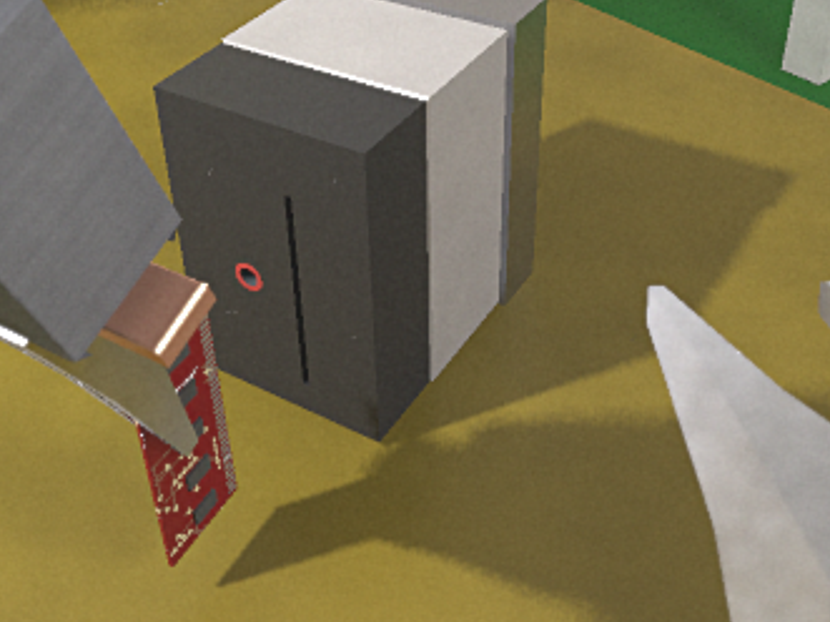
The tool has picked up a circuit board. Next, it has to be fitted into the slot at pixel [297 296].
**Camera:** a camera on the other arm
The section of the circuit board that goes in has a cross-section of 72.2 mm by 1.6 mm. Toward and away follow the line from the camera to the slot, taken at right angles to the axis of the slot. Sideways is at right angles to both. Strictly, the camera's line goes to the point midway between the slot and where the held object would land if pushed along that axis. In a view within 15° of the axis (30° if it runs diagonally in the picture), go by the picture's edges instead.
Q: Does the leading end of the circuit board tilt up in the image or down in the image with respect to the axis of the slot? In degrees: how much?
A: up, 3°

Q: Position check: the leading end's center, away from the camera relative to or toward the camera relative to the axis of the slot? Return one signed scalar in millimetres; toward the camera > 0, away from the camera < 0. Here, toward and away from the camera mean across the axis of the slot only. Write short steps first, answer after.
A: Leading end at (220, 397), slot at (297, 296)
Gap along the axis ≈ 44.6 mm
Pushed straight in, it lands at (315, 303)
Its miss has a component of 8.2 px toward the camera
Scale that way ≈ 2.02 px/mm
Offset = 8.2 / 2.02 = 4.1 mm
=> 4.1

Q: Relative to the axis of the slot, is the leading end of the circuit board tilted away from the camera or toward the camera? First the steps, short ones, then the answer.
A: Leading end at (220, 397)
30 mm back along its center line: (149, 475)
If it were straight, that would be at (144, 472)
The difference has a component of 1.4 px toward the camera
At about 1.79 px/mm, that's 1.4 / 1.79 = 0.8 mm
Its tail end leans asin(0.8 / 30) = 2° that way, so its leading end points away from the camera
=> away

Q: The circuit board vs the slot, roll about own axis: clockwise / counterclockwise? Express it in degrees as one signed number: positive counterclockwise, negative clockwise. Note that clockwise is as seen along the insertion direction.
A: 0
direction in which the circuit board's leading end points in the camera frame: [0.48, -0.51, 0.71]
